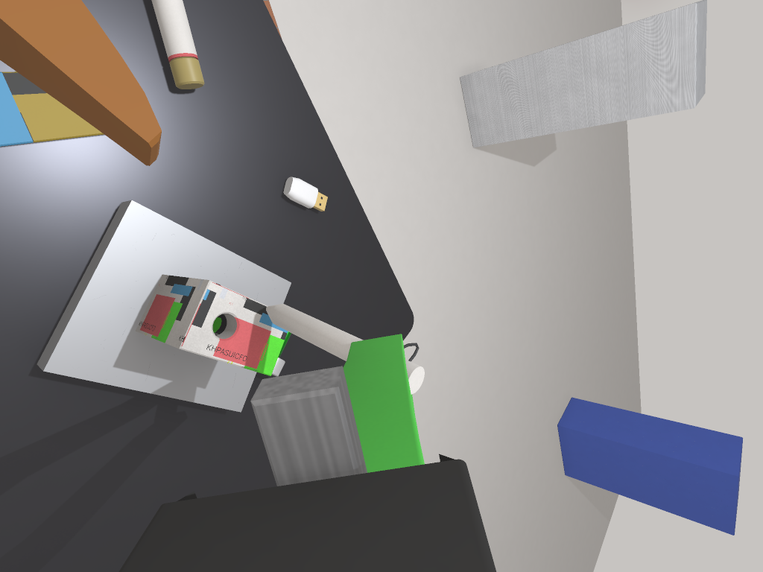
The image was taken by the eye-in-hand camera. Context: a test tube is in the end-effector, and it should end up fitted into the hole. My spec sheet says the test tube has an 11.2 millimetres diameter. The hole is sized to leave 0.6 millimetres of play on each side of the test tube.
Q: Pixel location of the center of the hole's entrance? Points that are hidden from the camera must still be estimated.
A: (225, 326)

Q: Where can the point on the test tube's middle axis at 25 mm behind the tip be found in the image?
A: (298, 323)

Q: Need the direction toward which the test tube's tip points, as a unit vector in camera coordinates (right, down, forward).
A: [-0.76, -0.25, 0.60]

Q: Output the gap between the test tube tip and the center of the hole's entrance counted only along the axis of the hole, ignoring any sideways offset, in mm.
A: 2.0

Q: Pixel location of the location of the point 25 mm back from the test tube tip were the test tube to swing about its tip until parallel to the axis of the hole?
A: (297, 314)

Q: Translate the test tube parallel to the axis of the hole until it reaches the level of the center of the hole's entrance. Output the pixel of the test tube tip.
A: (266, 308)

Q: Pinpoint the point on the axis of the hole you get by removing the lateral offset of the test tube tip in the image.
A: (227, 326)

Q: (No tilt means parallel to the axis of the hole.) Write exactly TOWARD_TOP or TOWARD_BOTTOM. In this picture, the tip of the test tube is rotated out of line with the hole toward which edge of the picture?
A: TOWARD_TOP

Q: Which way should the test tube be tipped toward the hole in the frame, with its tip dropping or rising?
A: dropping

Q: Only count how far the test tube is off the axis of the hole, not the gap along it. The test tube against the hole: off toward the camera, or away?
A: away

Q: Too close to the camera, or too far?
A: Too far.

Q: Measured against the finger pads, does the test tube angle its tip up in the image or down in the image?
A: up

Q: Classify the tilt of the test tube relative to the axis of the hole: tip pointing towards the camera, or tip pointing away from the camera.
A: towards

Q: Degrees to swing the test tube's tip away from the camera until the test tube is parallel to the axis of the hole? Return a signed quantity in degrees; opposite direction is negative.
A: 6
